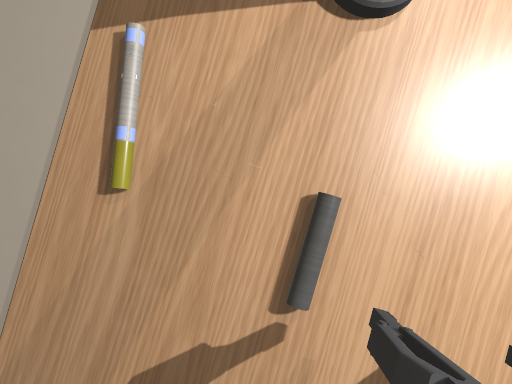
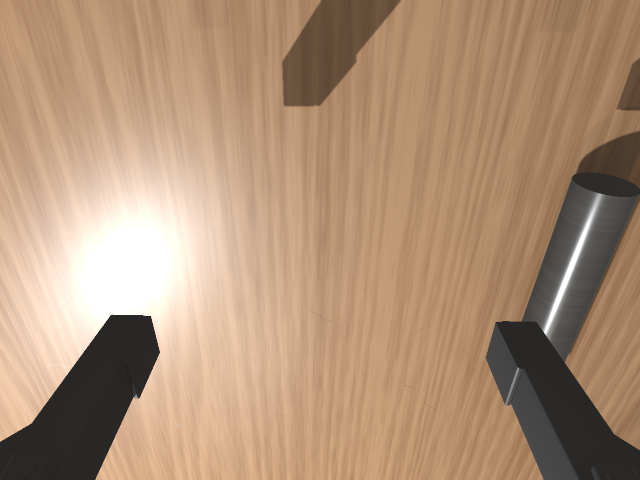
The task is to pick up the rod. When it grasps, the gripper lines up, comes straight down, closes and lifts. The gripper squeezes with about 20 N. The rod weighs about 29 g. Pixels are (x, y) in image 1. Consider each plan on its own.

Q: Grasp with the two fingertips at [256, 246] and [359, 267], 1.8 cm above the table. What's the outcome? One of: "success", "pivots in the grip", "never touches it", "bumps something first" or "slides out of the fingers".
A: slides out of the fingers

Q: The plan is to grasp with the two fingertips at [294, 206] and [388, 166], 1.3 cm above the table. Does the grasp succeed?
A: No.

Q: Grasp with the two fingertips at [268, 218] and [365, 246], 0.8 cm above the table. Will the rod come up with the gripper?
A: Yes.
